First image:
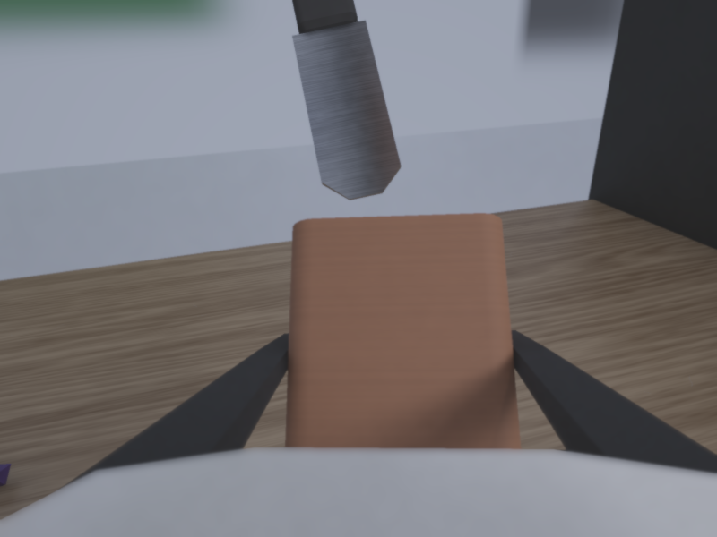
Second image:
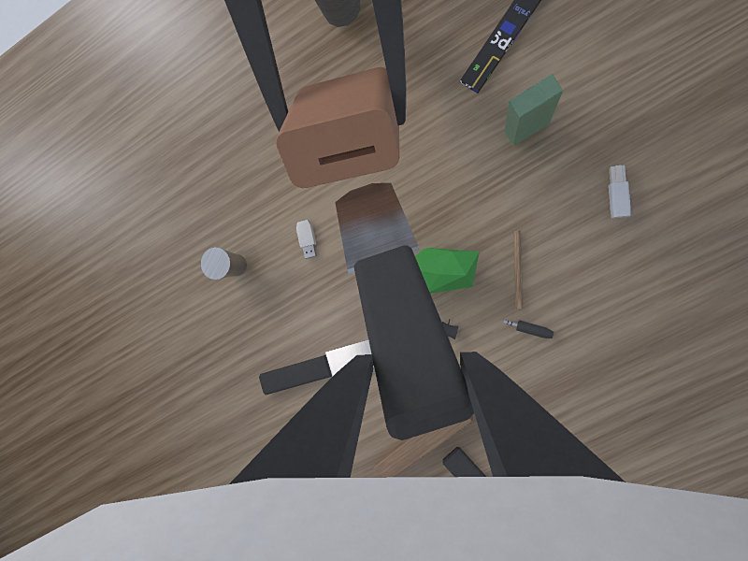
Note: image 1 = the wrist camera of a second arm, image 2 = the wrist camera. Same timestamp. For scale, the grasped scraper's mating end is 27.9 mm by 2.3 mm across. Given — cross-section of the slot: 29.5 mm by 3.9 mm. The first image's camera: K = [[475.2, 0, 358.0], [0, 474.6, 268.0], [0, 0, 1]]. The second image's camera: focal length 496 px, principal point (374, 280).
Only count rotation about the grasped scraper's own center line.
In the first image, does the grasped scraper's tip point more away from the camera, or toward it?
toward
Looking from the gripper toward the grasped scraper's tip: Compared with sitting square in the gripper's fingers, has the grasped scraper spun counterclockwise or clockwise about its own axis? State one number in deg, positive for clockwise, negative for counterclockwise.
-12
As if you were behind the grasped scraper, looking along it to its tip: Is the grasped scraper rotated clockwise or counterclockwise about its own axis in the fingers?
counterclockwise
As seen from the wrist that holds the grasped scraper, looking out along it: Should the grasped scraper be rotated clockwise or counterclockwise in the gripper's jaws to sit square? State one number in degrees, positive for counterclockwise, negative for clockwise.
-12
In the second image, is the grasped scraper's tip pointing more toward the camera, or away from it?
away
